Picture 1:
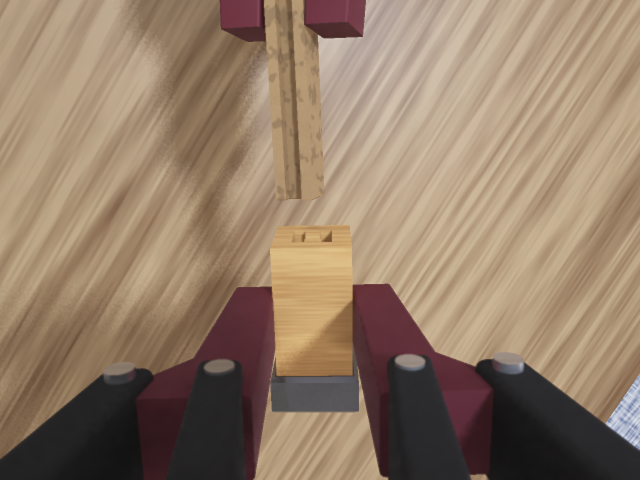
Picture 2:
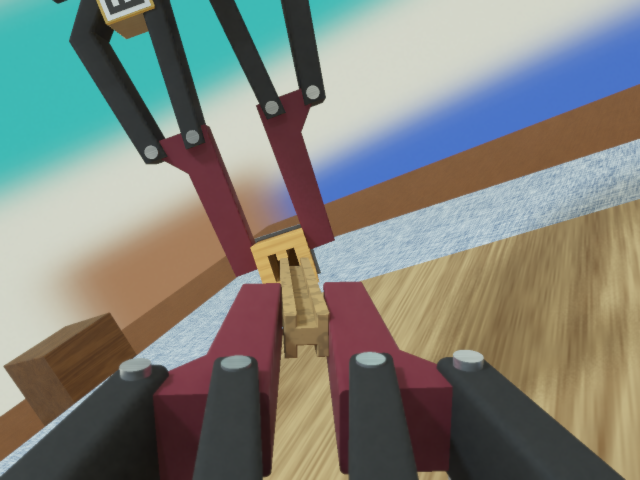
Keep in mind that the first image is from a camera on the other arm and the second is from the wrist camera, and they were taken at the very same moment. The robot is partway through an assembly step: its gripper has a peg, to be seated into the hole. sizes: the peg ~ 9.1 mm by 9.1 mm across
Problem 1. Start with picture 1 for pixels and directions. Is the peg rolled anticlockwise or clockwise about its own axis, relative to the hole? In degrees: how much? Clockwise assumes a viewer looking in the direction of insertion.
clockwise, 17 degrees
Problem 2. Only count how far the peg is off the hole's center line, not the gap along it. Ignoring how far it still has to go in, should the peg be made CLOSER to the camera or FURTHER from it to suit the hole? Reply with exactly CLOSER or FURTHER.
CLOSER
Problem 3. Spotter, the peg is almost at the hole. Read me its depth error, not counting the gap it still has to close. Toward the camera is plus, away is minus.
-2.3 mm
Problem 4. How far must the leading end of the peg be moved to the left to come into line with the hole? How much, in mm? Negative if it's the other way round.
-2.6
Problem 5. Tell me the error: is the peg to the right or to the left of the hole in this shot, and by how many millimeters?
To the left, 2.6 millimeters
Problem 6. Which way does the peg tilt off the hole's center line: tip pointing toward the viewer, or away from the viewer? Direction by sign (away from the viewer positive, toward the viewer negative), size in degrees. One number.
-6
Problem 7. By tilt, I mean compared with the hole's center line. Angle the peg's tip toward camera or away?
away
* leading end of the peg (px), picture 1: (300, 197)
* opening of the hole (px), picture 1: (312, 236)
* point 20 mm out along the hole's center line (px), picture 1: (310, 153)
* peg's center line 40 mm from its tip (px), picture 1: (291, 22)
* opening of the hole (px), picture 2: (285, 264)
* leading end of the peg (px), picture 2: (294, 271)
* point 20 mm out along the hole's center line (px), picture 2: (283, 271)
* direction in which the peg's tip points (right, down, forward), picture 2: [-0.09, -0.14, 0.99]
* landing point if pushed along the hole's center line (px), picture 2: (294, 268)
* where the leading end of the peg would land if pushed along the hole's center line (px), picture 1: (301, 233)
